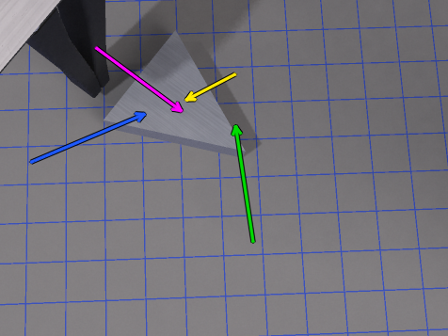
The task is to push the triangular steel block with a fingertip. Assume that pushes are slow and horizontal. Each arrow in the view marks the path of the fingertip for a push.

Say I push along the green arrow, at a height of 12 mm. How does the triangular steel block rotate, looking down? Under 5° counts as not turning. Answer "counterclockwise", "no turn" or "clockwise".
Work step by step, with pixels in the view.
The push goes from (253, 241) to (235, 126).
In the view, it goes mostly up.
The center of mass is at (174, 104).
The push's line passes right of the center of mass.
Pushing up, right of the center of mass, turns it counterclockwise.
Answer: counterclockwise
